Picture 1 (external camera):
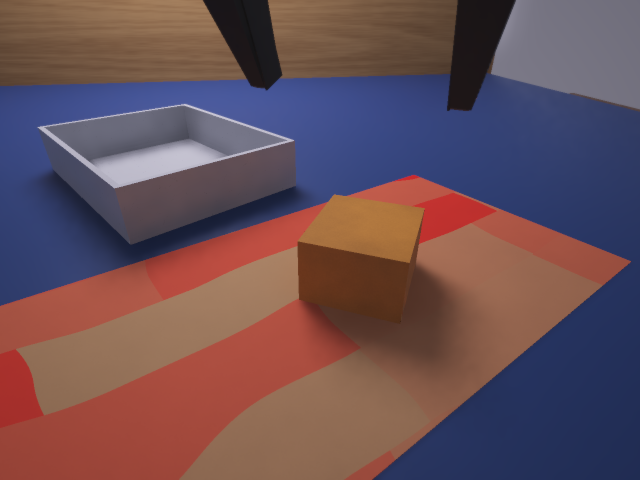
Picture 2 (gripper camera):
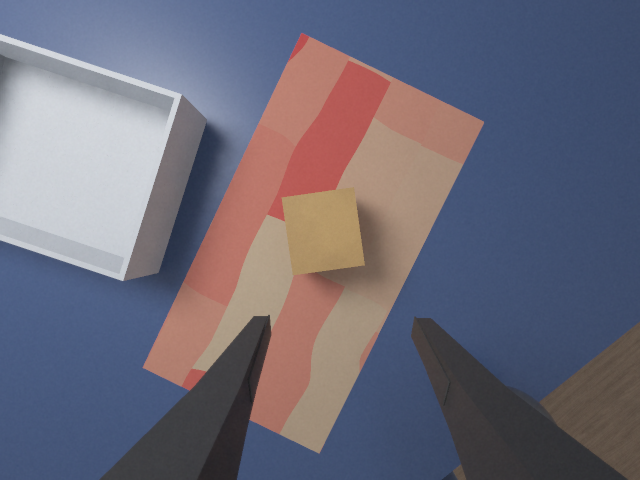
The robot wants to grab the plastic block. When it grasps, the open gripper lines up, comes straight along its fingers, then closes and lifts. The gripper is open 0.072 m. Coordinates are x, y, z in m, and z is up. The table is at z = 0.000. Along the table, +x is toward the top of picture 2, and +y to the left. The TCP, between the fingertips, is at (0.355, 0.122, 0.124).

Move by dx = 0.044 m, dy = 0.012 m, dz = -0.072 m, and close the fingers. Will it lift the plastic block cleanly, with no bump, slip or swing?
No.

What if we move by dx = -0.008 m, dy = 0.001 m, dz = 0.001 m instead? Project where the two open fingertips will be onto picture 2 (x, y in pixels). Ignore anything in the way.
(269, 340) and (411, 342)

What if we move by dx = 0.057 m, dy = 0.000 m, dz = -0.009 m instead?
(273, 214) and (406, 214)
